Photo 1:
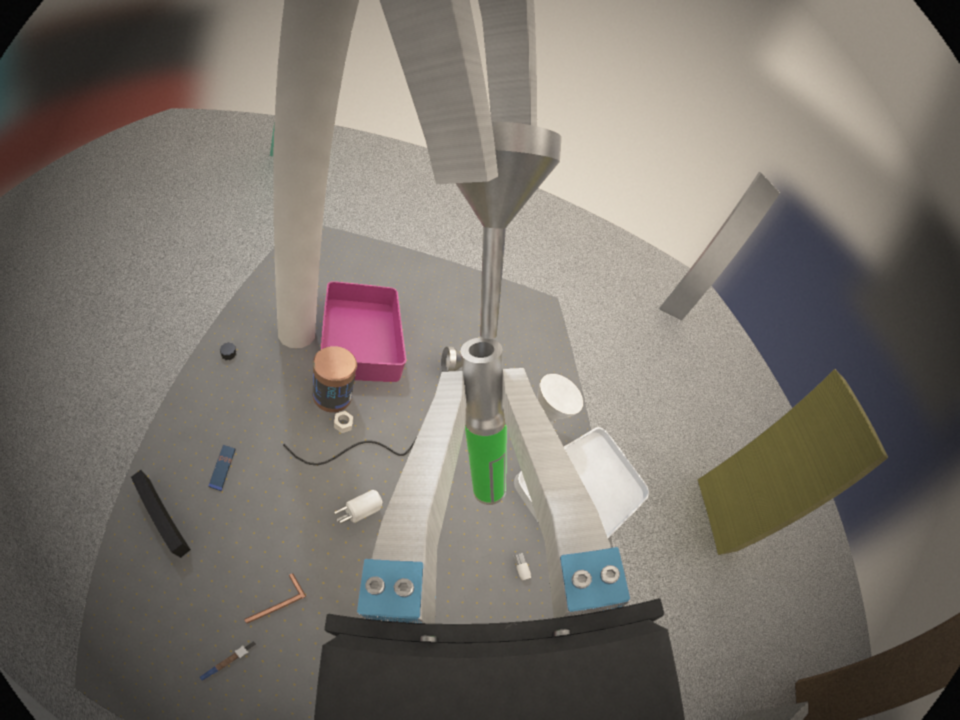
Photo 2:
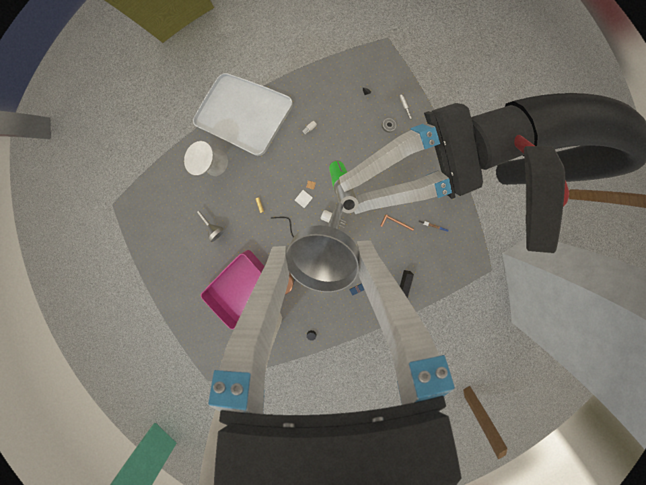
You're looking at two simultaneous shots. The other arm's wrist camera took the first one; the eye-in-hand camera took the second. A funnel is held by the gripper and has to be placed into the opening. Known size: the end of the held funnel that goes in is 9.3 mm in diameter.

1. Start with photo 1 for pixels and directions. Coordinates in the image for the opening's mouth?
(481, 349)
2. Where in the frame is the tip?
(488, 335)
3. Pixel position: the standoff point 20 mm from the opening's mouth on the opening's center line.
(479, 309)
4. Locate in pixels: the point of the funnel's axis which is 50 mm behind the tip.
(494, 221)
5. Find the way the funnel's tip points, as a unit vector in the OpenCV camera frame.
[-0.04, 0.88, 0.47]
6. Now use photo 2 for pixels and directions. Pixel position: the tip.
(339, 206)
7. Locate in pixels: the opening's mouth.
(349, 204)
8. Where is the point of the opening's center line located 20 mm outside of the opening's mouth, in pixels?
(352, 214)
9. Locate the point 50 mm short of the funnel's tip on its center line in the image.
(330, 235)
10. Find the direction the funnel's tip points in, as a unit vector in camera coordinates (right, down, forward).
[0.19, -0.58, 0.79]
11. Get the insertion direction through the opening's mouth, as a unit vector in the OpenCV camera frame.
[-0.04, -0.58, 0.81]
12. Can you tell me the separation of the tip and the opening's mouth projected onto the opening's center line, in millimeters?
1.0 mm
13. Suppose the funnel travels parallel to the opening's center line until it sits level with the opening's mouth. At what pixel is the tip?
(339, 205)
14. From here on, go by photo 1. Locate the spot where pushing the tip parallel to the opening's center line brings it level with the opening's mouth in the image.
(488, 337)
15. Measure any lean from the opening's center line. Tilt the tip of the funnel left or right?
Right
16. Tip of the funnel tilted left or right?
Left
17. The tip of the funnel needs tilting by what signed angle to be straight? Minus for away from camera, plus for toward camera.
-12°
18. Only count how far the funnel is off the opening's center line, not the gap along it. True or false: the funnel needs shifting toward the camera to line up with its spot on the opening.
True
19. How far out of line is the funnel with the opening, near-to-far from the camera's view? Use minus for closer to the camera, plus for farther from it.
+8.6 mm
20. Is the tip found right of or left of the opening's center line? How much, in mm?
Right, 3.3 mm
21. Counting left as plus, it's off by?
-3.3 mm
